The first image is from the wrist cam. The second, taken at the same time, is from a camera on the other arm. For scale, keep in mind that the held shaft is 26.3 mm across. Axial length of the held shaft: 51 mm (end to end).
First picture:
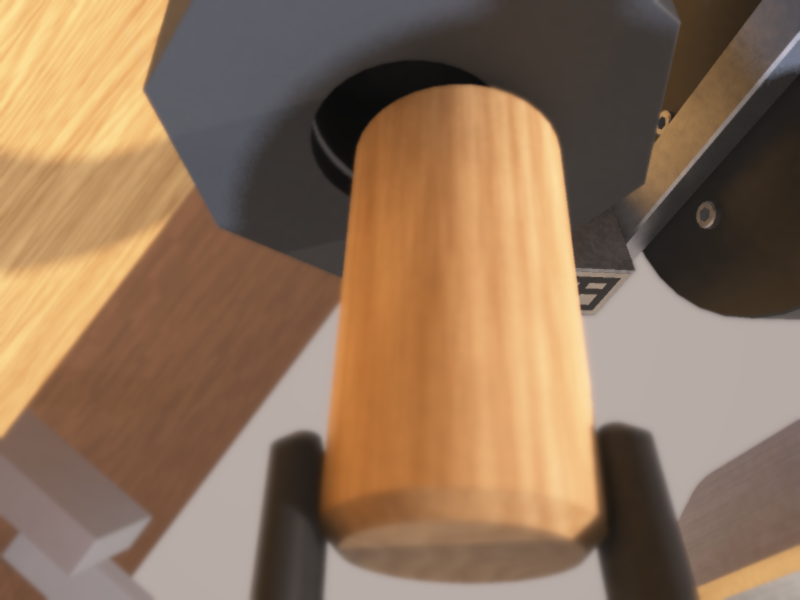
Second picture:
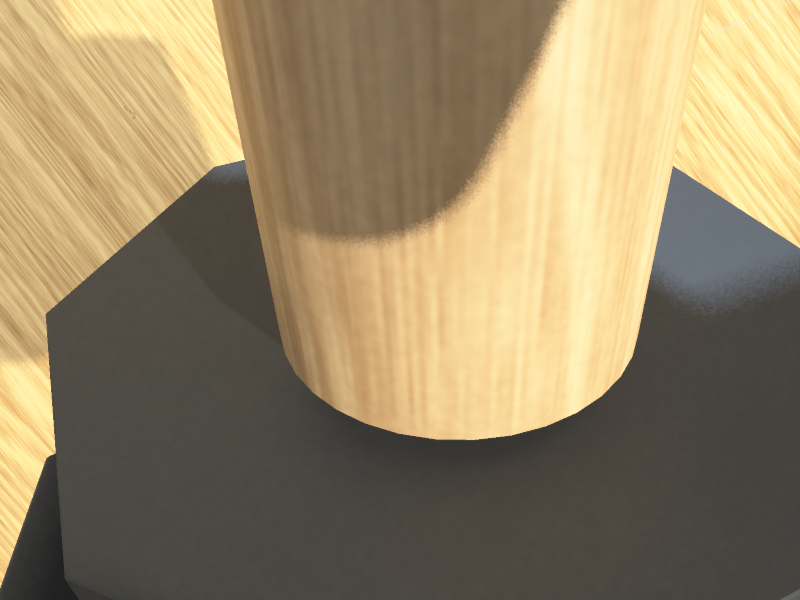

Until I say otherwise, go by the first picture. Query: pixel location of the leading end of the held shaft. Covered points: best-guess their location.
(456, 156)
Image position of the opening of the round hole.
(411, 144)
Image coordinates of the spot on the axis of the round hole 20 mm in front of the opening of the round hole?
(415, 266)
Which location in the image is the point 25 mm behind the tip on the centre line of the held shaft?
(458, 316)
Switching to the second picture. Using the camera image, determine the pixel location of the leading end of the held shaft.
(455, 325)
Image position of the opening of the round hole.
(437, 294)
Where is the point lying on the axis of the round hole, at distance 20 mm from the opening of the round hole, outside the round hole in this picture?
(437, 63)
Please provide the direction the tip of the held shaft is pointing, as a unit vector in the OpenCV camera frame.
[0.05, 0.79, 0.61]
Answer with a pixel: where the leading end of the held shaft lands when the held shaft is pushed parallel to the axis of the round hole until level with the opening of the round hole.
(455, 341)
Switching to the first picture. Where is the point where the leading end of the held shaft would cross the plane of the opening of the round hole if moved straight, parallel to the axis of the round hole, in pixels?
(455, 147)
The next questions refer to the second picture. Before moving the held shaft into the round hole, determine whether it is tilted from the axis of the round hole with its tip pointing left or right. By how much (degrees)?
1° right
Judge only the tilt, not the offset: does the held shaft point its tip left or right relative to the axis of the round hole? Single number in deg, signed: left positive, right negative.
-1
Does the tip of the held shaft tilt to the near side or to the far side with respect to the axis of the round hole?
Near side
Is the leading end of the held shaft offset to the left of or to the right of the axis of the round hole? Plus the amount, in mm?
1.4 mm right
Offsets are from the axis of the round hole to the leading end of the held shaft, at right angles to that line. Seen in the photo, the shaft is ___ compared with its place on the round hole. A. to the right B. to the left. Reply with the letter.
A
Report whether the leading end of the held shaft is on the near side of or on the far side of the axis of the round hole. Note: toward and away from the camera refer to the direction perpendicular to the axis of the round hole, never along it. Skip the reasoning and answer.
Near side
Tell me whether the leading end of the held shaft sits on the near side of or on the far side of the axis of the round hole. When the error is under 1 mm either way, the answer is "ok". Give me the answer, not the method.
Near side
